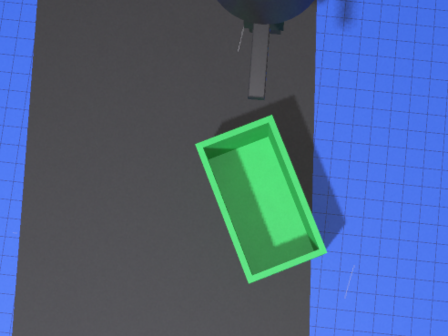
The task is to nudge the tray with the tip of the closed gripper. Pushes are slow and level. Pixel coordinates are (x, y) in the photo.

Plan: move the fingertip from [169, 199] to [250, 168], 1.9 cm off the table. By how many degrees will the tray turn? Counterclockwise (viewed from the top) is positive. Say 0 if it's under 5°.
-33
